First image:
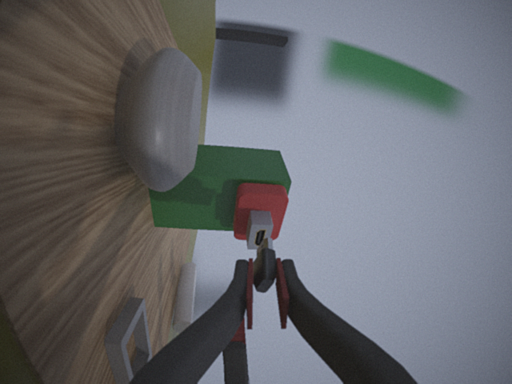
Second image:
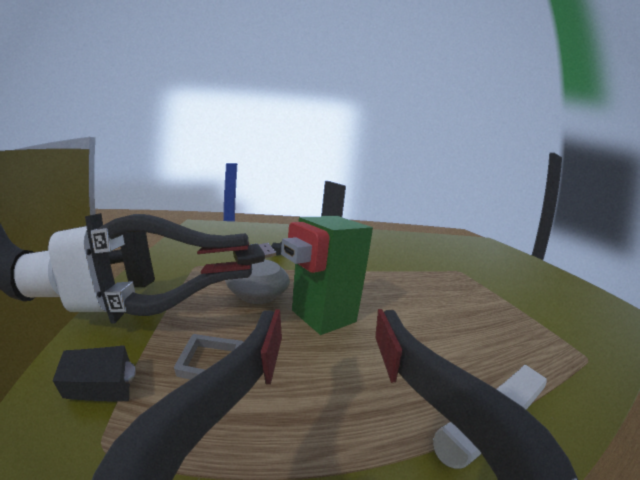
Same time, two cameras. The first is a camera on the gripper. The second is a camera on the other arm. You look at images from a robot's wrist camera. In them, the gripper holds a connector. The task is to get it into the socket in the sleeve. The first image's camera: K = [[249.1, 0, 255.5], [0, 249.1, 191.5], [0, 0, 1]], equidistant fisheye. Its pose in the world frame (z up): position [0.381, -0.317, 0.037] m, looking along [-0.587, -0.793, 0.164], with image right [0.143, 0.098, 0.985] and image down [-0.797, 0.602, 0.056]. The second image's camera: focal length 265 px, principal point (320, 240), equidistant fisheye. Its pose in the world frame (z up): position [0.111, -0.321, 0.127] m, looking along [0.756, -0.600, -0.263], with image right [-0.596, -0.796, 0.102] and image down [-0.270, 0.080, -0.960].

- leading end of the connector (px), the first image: (263, 245)
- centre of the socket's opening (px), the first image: (259, 237)
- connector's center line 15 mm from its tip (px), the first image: (264, 265)
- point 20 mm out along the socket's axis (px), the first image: (263, 264)
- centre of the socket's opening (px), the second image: (288, 250)
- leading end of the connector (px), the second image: (272, 250)
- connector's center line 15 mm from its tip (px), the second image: (253, 253)
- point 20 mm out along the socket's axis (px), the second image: (264, 253)
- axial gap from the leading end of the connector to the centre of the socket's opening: 11.1 mm
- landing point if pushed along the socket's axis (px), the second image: (285, 248)
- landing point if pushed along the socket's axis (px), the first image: (261, 231)
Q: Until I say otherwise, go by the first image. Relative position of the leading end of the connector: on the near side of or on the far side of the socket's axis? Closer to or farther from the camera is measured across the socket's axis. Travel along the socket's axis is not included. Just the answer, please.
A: near side
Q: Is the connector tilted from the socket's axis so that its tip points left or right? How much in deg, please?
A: right, 5°
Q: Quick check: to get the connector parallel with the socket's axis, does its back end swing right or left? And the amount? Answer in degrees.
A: right, 5°
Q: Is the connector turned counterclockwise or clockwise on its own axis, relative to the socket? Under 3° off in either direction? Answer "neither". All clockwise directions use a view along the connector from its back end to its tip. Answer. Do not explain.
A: clockwise
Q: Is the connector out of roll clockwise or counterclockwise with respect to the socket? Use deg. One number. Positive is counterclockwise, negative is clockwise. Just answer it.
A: -15
